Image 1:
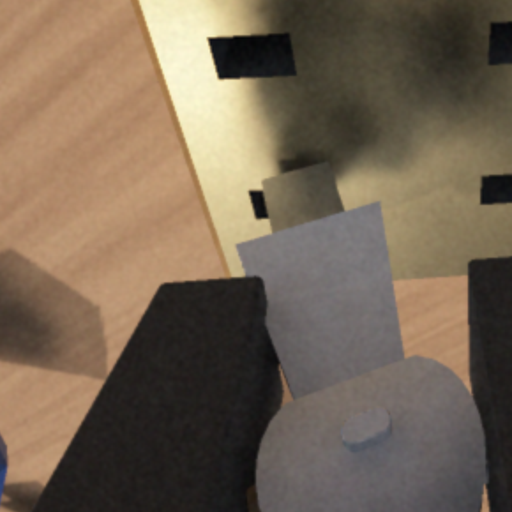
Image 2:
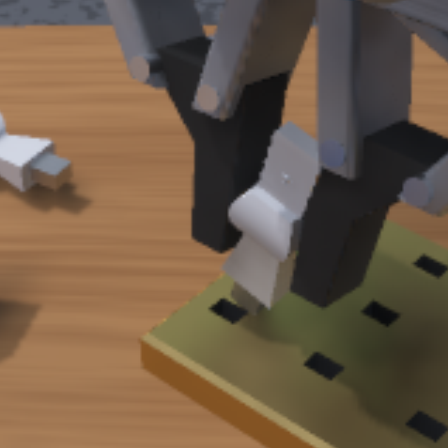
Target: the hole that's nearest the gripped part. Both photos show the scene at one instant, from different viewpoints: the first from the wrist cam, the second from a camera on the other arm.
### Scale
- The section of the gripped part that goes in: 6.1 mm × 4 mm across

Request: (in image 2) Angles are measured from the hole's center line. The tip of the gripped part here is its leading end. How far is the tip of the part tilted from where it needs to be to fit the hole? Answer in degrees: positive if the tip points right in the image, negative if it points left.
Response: -11.3°
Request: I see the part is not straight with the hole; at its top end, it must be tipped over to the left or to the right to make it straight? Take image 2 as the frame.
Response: It must be tipped to the left.
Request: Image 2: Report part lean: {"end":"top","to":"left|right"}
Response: {"end":"top","to":"right"}
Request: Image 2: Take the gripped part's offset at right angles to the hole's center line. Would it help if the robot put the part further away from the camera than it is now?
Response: No
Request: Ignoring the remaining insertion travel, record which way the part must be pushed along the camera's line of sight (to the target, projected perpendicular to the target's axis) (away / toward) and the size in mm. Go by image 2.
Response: Toward, 1.7 mm
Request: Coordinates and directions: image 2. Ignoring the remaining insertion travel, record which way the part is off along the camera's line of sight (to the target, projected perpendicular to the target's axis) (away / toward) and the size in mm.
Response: Away, 1.7 mm
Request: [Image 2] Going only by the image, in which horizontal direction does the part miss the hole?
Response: Rightward
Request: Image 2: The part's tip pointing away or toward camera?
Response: away
